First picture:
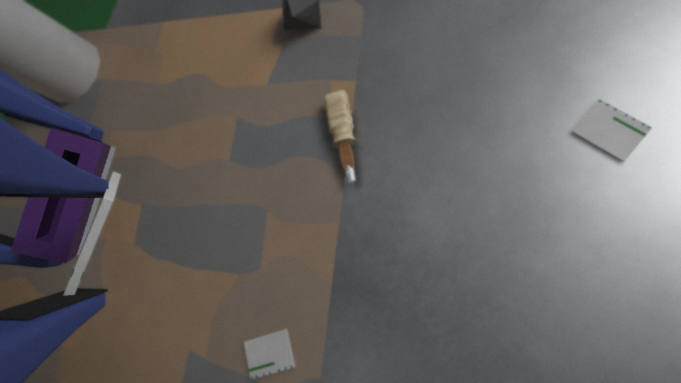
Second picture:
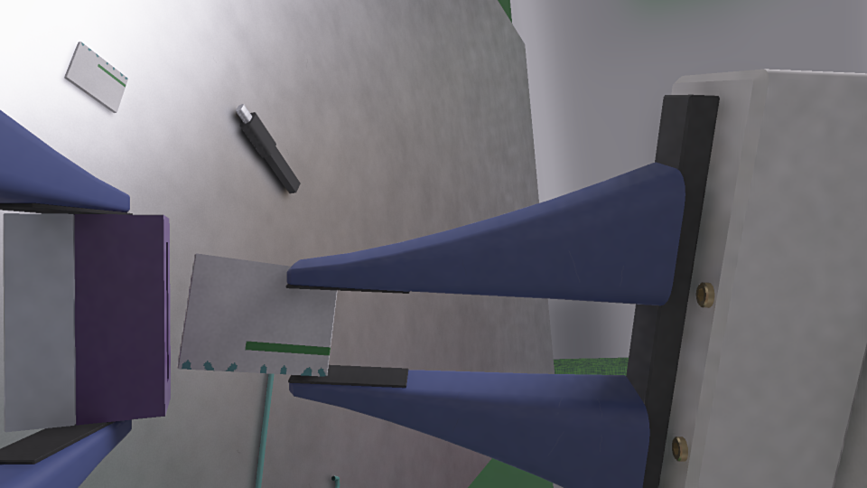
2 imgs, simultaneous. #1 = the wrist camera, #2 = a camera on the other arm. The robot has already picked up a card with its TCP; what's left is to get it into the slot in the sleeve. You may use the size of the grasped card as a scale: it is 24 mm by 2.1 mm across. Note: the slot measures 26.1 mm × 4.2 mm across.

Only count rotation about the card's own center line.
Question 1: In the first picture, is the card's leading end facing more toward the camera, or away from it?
away
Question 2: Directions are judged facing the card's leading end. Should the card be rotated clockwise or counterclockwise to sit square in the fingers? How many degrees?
clockwise, 19°
